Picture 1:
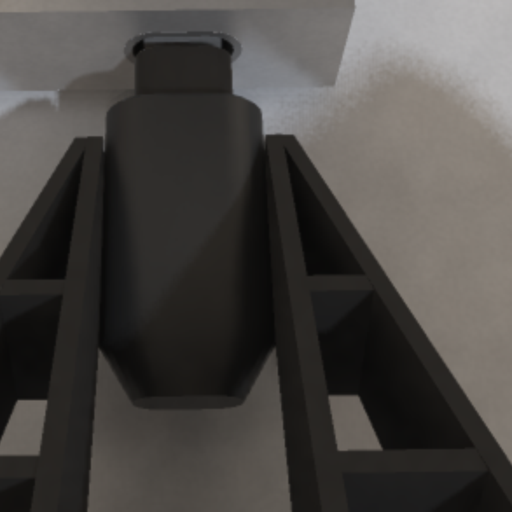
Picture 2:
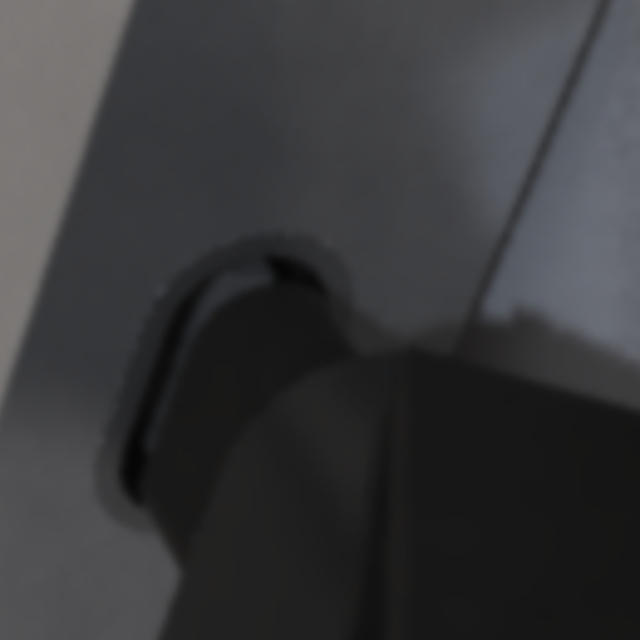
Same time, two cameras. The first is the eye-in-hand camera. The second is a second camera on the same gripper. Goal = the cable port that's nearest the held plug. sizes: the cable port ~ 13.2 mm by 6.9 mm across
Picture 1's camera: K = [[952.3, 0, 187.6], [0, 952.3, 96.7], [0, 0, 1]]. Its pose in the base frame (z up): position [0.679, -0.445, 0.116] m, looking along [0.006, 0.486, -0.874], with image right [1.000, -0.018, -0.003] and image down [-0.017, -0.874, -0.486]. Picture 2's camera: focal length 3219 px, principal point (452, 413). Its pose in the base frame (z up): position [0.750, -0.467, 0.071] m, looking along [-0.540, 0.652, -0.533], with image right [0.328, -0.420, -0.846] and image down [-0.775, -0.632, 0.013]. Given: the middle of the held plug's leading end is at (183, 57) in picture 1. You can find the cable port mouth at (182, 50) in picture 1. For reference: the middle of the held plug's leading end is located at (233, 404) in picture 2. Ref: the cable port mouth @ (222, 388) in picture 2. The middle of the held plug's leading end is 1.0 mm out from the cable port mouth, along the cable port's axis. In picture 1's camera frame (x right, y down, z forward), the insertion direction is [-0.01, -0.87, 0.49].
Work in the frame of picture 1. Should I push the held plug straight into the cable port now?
Yes. It's lined up and straight, so slide it straight in.
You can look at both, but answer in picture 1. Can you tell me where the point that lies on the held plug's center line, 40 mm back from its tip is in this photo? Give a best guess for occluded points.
(187, 374)
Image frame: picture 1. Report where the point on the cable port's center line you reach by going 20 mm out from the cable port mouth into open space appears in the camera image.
(184, 194)
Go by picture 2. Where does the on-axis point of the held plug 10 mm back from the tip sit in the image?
(335, 575)
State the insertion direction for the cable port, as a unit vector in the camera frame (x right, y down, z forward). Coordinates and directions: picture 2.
[-0.42, -0.63, 0.65]
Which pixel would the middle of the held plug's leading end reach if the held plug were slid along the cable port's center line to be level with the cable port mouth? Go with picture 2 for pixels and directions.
(223, 387)
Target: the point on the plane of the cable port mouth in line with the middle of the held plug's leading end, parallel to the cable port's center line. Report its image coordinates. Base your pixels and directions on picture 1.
(183, 50)
